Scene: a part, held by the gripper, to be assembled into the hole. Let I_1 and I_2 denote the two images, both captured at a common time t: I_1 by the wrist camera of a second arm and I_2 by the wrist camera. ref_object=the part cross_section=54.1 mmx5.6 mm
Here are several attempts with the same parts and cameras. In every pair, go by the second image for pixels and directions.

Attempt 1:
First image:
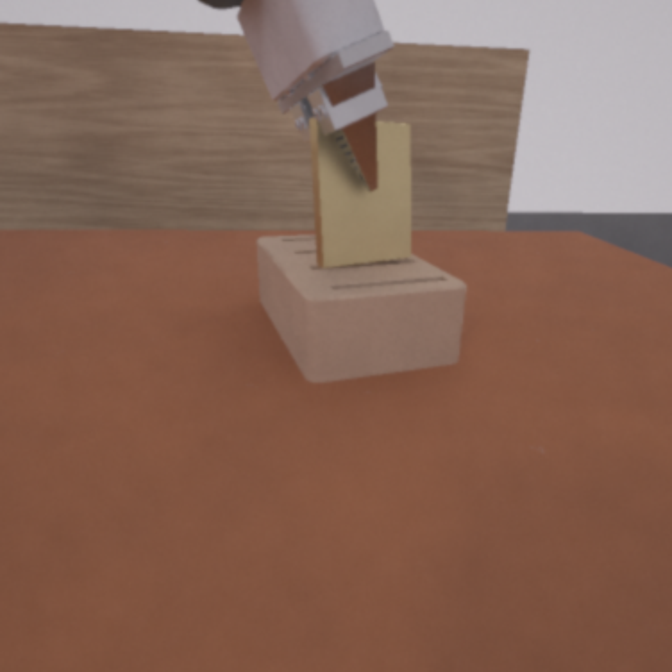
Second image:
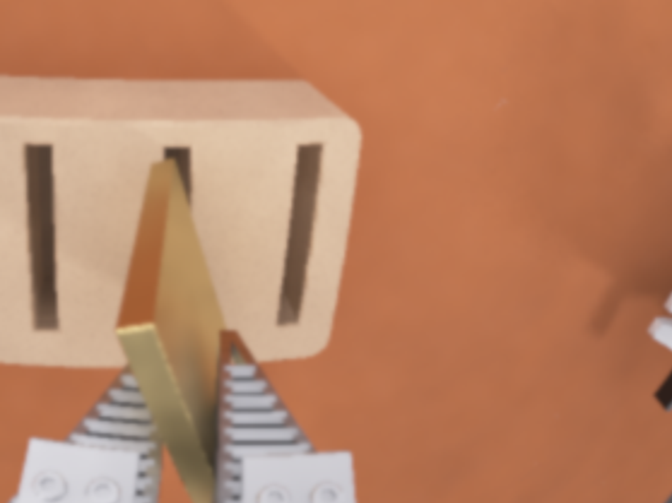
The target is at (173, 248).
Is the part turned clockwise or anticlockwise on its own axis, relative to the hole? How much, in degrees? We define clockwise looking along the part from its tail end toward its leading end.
anticlockwise, 18°
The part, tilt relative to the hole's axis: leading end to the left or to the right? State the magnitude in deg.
right, 8°
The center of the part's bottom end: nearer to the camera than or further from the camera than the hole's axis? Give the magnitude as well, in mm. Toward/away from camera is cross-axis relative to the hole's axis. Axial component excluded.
further, 2 mm
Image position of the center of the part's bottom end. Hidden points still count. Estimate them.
(192, 255)
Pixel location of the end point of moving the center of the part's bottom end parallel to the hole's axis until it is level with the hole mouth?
(191, 250)

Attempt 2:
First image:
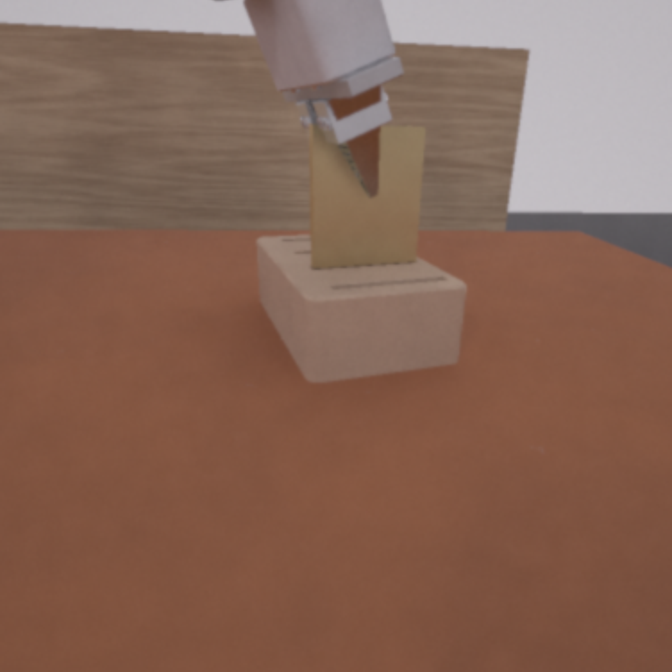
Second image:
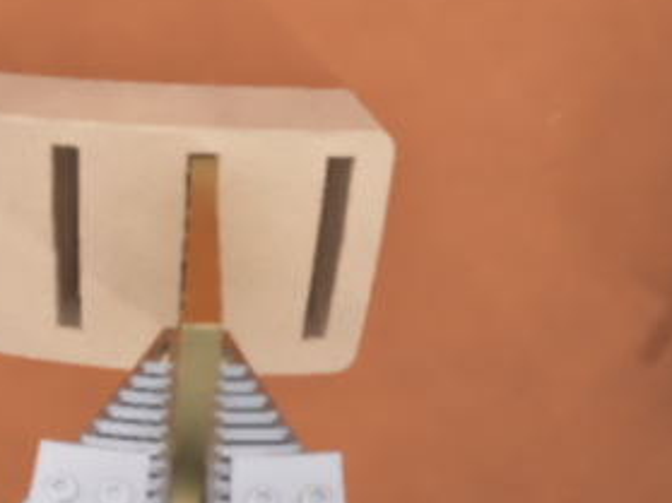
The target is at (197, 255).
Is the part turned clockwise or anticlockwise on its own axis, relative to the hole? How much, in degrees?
0°
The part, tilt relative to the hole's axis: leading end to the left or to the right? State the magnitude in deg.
0°
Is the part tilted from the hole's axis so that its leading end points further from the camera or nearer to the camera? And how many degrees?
0°
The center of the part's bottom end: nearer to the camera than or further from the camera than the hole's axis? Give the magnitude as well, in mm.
0 mm
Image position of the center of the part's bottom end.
(197, 255)
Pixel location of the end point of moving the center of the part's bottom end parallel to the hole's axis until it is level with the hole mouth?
(197, 255)

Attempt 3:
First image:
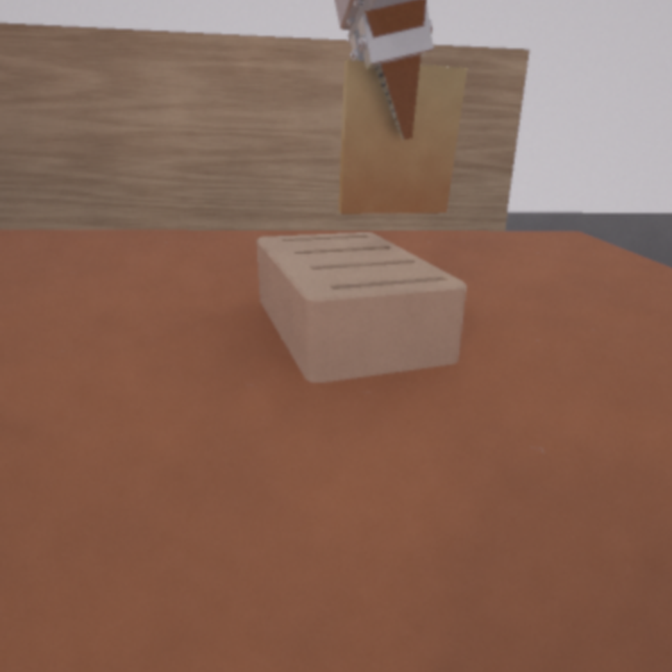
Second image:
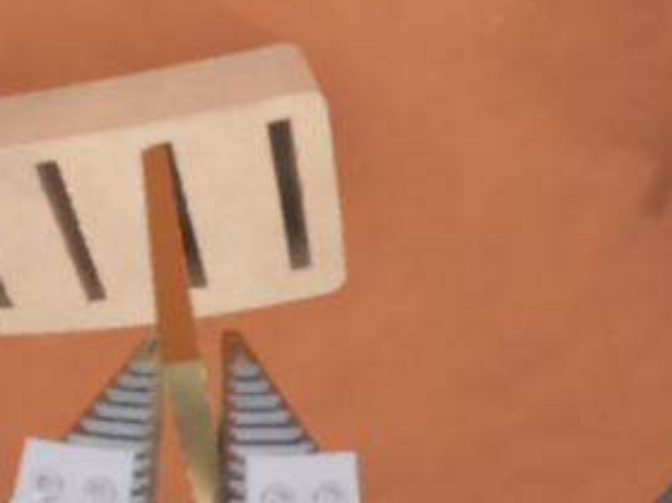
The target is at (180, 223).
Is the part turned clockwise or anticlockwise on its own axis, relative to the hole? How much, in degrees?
clockwise, 4°
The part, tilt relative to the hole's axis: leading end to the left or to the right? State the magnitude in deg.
left, 6°
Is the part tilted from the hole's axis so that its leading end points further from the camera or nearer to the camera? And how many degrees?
further, 1°
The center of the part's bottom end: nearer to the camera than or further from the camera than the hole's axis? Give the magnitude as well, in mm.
nearer, 14 mm
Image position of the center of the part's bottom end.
(169, 240)
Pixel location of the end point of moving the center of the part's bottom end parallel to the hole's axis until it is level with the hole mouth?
(171, 184)
